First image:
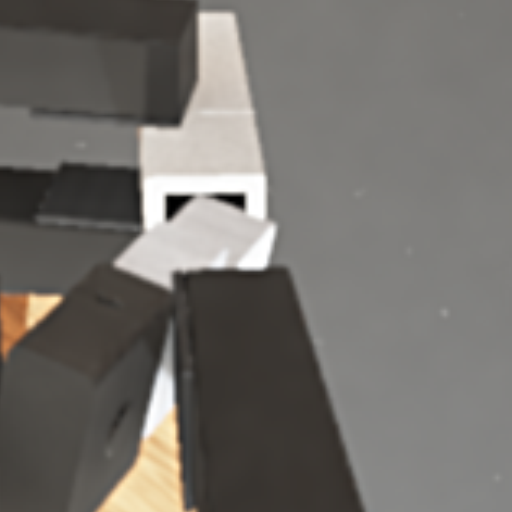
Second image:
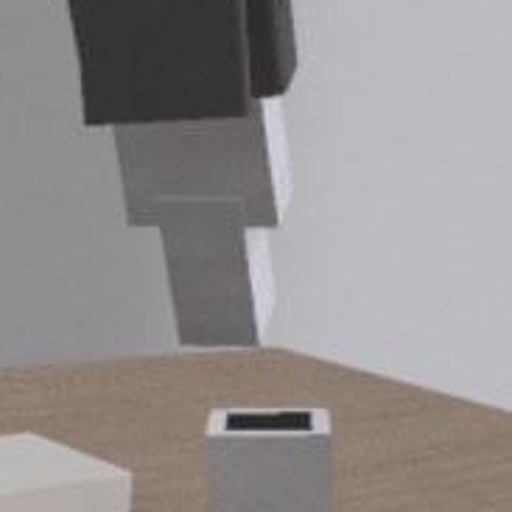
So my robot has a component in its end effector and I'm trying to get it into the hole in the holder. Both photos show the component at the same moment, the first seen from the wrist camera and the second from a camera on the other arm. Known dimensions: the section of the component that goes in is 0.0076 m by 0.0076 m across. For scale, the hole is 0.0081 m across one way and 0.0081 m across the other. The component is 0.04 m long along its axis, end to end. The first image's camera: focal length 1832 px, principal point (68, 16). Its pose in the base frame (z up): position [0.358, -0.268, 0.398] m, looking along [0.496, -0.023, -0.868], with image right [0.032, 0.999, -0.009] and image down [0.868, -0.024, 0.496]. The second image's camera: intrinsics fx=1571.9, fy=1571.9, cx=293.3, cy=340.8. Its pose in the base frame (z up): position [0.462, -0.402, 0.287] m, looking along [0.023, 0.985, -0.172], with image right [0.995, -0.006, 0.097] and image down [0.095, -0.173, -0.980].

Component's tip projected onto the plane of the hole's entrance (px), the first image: (222, 195)
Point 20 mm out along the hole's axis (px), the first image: (220, 345)
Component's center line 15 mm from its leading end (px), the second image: (207, 183)
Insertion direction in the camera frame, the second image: [0.01, 0.99, 0.17]
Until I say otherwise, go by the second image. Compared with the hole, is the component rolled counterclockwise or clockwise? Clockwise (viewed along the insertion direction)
Clockwise
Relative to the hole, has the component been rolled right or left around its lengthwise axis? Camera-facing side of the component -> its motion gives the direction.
Left
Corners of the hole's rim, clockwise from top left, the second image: (227, 412), (311, 411), (312, 430), (223, 431)
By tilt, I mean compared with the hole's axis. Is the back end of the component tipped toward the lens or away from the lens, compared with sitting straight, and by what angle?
Toward the lens, 25.2°
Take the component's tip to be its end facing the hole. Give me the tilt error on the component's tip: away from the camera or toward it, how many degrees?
Away from the camera, 25.2°
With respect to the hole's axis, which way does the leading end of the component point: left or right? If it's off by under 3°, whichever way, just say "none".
Right
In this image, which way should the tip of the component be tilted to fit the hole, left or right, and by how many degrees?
Left, 5.8 degrees
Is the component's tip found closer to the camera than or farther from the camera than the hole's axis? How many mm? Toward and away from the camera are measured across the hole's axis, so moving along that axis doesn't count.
Farther, 1.7 mm
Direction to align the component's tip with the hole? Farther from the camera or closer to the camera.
Closer
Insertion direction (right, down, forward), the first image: [0.01, -0.40, 0.92]
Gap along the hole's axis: 8.9 mm
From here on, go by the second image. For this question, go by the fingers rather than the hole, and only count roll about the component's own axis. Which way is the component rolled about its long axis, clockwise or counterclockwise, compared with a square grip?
Clockwise
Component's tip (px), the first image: (229, 242)
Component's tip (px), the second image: (228, 324)
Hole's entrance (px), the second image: (268, 421)
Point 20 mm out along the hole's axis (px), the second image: (265, 206)
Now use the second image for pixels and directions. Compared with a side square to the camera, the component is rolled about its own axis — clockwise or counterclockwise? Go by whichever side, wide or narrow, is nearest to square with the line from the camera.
Clockwise
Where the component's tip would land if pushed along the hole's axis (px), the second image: (230, 418)
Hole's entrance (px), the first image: (205, 228)
